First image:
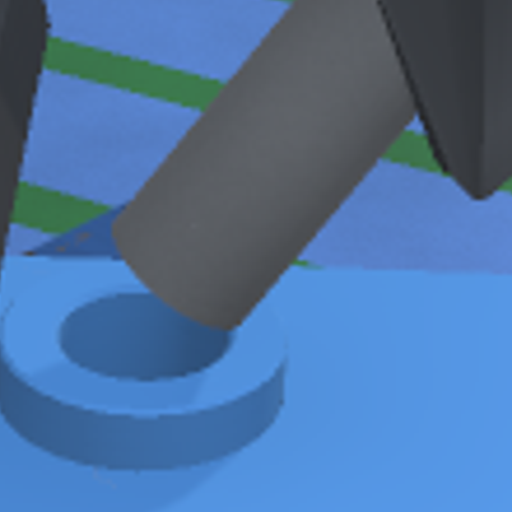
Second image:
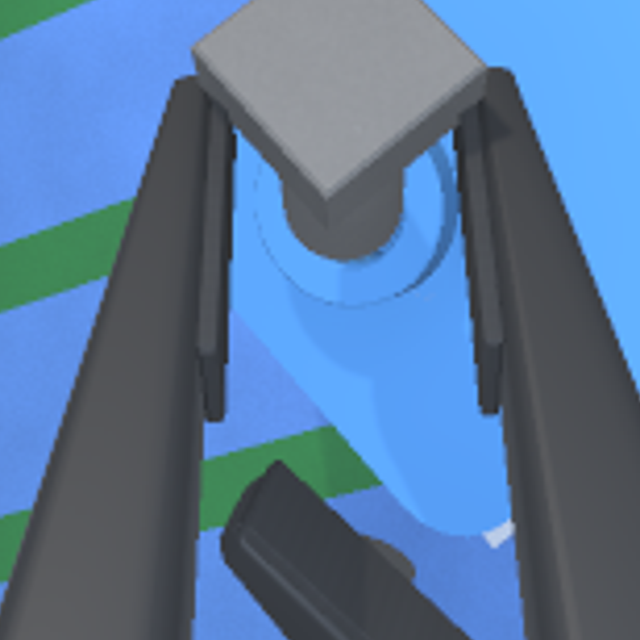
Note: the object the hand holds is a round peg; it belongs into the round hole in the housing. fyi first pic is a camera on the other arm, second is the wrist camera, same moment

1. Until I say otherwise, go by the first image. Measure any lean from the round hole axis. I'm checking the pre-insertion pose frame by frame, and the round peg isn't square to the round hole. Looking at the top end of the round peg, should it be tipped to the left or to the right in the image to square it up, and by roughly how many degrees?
To the left, about 33.4°

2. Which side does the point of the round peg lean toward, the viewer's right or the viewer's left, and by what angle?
The viewer's left, 33.4°

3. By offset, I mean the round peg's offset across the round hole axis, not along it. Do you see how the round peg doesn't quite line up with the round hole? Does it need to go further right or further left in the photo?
It needs to go further left.

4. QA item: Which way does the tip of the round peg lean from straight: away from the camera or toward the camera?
The tip leans 2.7° toward the camera.

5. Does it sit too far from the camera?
No.

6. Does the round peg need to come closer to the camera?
No.
